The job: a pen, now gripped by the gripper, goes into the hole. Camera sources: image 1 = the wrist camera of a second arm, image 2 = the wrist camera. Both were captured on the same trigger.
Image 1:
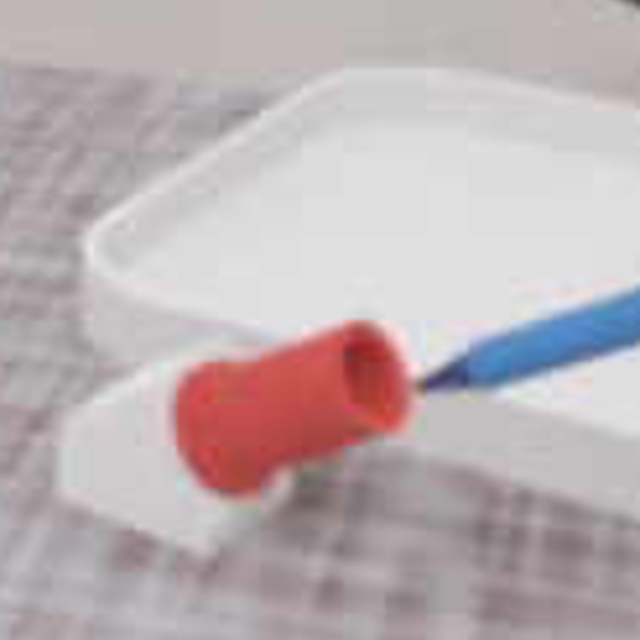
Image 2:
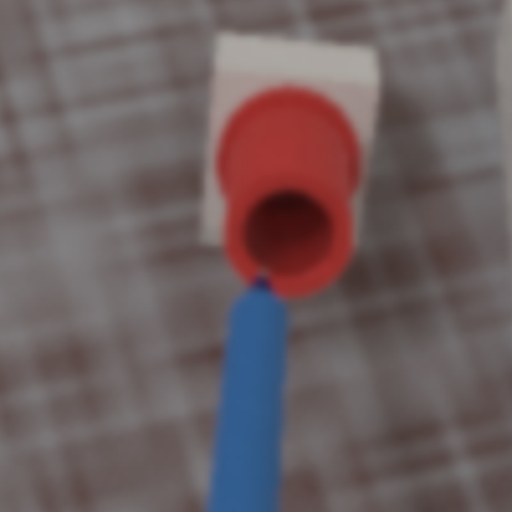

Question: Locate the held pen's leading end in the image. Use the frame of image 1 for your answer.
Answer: [402, 391]
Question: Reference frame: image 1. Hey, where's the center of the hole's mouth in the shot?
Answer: [372, 376]
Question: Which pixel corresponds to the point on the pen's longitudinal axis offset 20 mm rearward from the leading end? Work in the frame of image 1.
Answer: [518, 354]
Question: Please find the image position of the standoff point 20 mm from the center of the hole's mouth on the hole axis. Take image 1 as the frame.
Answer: [485, 336]
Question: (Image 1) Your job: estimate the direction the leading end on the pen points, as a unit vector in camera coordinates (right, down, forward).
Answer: [-0.66, 0.22, 0.72]
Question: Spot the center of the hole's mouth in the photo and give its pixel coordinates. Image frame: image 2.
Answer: [288, 236]
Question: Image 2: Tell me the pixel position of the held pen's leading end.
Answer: [262, 271]
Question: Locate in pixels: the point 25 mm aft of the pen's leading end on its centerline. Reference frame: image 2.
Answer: [255, 357]
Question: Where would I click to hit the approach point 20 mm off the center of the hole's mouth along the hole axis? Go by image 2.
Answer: [288, 297]
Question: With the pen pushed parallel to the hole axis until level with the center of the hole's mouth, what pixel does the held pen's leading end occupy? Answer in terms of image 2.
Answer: [263, 254]
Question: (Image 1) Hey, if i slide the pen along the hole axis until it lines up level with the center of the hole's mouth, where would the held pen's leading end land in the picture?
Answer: [370, 402]
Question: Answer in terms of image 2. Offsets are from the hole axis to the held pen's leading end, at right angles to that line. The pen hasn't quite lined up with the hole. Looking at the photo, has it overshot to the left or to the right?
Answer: It has overshot to the left.
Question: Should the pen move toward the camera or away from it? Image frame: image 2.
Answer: toward
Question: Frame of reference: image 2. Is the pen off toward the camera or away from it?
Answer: away
